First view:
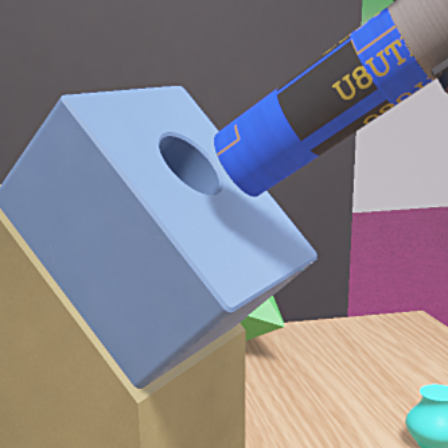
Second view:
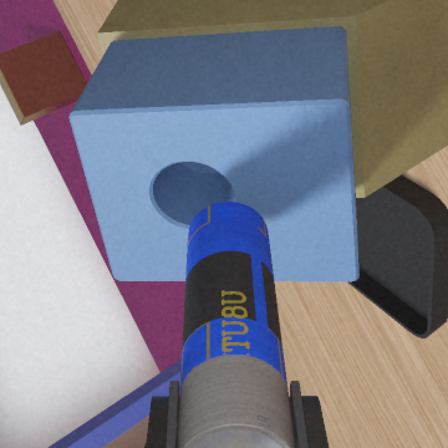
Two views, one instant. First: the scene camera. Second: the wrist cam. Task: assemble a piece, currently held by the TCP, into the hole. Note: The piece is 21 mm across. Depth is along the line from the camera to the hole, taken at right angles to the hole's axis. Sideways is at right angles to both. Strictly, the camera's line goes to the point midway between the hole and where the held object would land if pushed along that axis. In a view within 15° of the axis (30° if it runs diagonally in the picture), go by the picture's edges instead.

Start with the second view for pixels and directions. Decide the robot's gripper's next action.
Swing the piece's tail end 7° left and 9° away from the camera, pivoting on its leading end. Shift the piece 11.6 mm left. Then guide it straight in.
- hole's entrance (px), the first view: x=191, y=163
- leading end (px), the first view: x=236, y=165
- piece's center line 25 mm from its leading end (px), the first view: x=311, y=113
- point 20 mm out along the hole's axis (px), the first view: x=234, y=115
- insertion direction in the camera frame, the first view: [-0.59, 0.53, 0.61]
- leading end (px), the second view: x=228, y=235
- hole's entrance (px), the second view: x=192, y=196
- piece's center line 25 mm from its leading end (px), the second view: x=230, y=298
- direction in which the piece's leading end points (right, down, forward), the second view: [0.00, -0.37, 0.93]
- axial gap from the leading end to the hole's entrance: 12.3 mm
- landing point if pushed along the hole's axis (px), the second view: x=233, y=204
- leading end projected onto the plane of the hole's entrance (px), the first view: x=209, y=193

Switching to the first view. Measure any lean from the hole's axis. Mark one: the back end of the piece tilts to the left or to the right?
right
